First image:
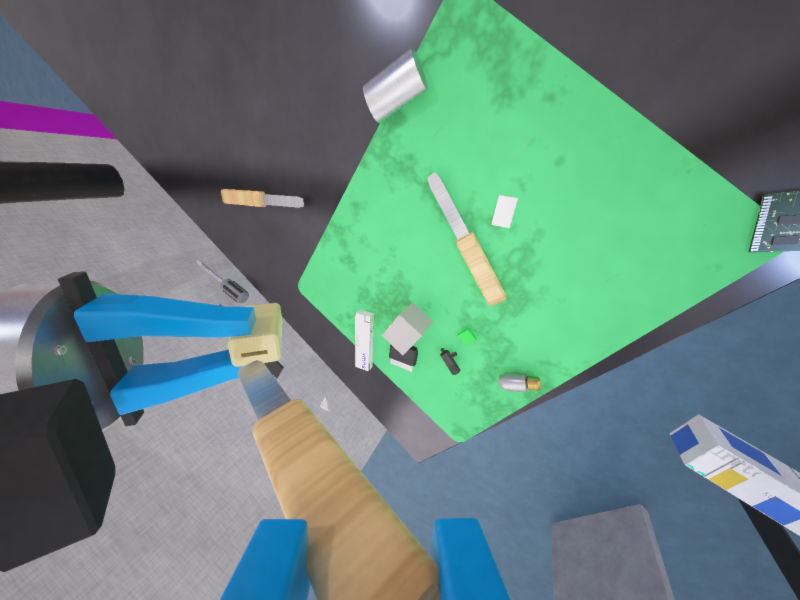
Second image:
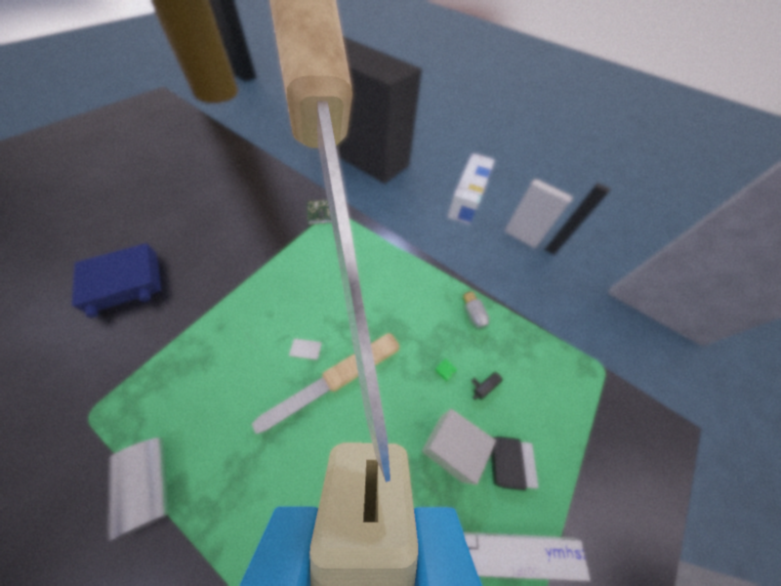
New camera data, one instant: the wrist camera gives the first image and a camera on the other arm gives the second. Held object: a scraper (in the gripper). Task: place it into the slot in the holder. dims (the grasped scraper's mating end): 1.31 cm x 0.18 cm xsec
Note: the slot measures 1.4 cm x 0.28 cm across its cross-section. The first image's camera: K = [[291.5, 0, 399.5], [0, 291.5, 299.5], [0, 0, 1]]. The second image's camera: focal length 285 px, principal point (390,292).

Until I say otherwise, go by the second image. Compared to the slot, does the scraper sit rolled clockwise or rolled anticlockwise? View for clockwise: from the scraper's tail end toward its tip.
anticlockwise
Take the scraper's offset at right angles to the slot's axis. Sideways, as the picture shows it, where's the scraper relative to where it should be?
Too far right
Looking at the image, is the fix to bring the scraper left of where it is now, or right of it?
The fix is to bring it left.
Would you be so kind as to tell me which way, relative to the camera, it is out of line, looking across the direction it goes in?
Toward the camera
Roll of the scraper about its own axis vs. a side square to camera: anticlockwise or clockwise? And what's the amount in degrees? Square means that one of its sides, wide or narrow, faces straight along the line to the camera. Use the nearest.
7° anticlockwise
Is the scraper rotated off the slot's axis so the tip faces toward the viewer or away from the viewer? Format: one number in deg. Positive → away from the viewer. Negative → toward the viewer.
-17
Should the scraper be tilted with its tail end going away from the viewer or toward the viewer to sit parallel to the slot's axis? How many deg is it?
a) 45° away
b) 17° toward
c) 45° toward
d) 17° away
b
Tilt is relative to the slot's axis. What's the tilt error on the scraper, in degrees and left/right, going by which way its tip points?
13° right
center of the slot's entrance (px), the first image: (254,353)
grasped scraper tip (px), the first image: (248,364)
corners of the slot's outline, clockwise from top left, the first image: (240,353), (267,349), (267,353), (241,357)
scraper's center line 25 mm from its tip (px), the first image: (257,380)
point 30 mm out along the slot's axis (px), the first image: (248,386)
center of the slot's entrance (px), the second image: (371,487)
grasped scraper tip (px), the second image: (382,468)
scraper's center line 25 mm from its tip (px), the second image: (359,337)
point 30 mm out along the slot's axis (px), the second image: (378,352)
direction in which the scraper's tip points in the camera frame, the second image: [0.18, 0.98, -0.05]
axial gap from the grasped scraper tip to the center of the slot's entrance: 7.5 mm
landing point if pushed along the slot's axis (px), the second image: (380,499)
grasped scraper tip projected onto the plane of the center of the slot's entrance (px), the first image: (250,357)
